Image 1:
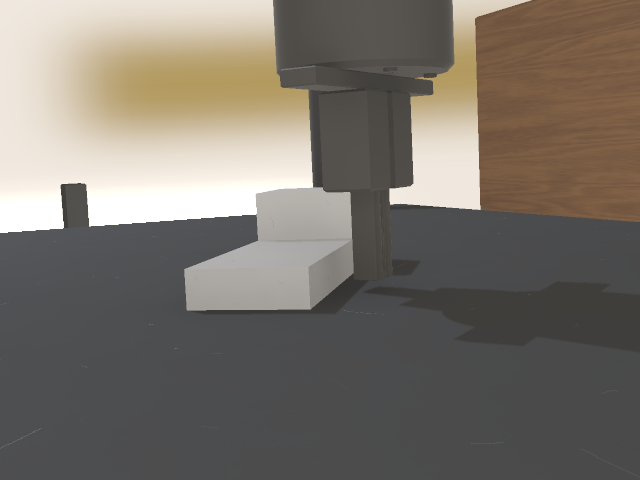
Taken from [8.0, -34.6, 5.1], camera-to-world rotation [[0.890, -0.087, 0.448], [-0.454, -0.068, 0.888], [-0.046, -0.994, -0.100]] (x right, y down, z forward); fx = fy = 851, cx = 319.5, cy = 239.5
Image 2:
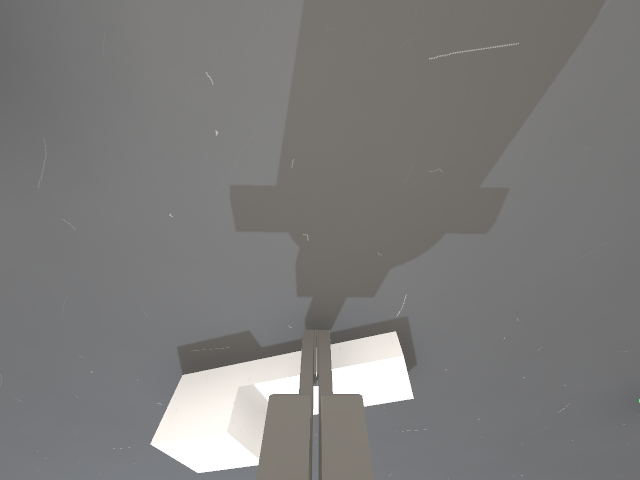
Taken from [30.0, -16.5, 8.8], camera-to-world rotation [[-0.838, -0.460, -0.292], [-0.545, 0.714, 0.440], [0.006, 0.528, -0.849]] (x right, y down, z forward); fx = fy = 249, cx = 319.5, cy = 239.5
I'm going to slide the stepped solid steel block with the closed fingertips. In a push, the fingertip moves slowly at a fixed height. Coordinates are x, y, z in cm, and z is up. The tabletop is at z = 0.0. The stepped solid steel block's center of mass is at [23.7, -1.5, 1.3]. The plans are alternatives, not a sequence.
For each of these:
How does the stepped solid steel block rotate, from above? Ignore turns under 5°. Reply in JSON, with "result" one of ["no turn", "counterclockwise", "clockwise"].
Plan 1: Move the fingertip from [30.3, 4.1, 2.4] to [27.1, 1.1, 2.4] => {"result": "no turn"}
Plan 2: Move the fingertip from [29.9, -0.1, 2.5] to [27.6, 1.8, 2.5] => {"result": "counterclockwise"}
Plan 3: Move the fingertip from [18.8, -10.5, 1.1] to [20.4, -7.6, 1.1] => {"result": "no turn"}
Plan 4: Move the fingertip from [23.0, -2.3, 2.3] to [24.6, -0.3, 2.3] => {"result": "no turn"}
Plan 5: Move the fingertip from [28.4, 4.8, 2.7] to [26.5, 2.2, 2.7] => {"result": "no turn"}
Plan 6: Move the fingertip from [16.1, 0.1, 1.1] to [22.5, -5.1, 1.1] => {"result": "counterclockwise"}
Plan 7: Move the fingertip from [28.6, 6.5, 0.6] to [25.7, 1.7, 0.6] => {"result": "no turn"}
